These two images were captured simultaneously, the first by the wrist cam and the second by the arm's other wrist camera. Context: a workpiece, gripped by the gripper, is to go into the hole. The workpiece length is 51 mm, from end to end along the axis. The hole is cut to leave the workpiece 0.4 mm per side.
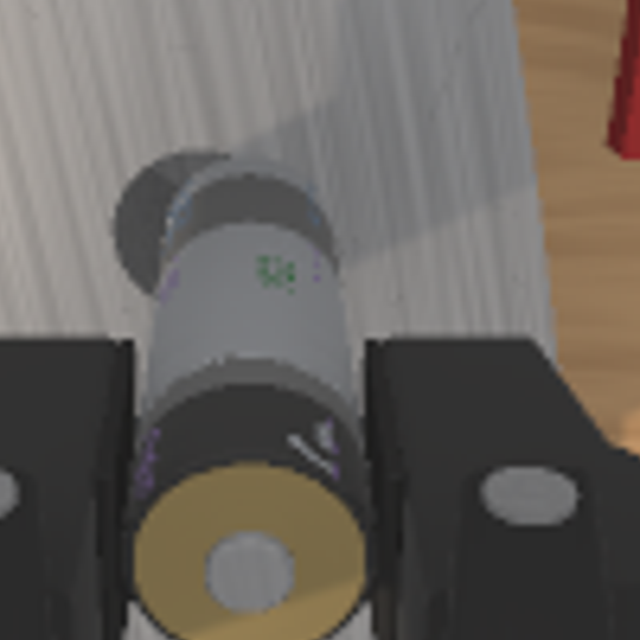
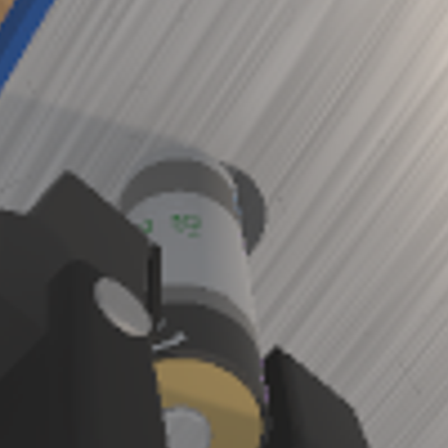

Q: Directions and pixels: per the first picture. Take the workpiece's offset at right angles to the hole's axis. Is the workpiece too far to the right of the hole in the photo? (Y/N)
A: Y
